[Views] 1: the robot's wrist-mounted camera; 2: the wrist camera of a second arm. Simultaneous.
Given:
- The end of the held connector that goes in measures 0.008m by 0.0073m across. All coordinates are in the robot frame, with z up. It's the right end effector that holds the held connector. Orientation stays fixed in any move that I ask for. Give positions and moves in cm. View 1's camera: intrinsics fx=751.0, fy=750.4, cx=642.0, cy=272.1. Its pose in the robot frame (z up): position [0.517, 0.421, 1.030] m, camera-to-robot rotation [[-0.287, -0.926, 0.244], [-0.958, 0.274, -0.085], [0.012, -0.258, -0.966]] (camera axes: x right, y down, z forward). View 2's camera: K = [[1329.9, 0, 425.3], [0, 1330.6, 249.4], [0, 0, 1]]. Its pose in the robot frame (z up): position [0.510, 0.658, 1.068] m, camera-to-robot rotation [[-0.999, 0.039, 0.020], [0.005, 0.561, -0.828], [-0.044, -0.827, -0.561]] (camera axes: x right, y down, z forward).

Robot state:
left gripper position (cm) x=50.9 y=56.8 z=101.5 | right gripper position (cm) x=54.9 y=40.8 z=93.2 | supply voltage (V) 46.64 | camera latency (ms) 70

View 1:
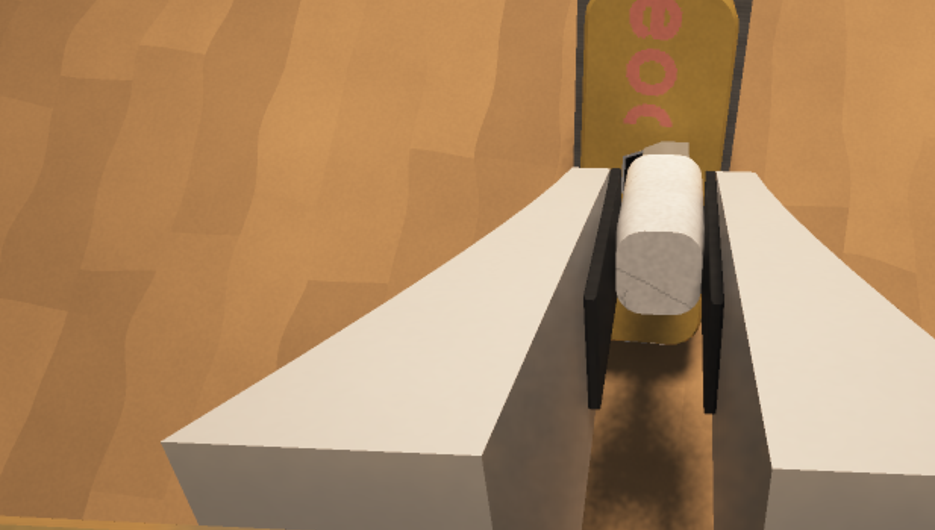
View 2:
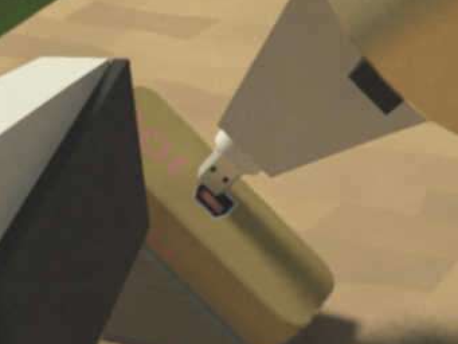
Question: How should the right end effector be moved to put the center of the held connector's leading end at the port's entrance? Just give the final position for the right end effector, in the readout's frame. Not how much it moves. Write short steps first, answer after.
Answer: Now at x=54.9 y=40.8 z=93.2
Move by x=0.0 y=0.3 z=-0.3
x: 54.9 + 0.0 = 54.9
y: 40.8 + 0.3 = 41.1
z: 93.2 - 0.3 = 92.9
Final answer: x=54.9 y=41.1 z=92.9
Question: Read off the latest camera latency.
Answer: 70 ms
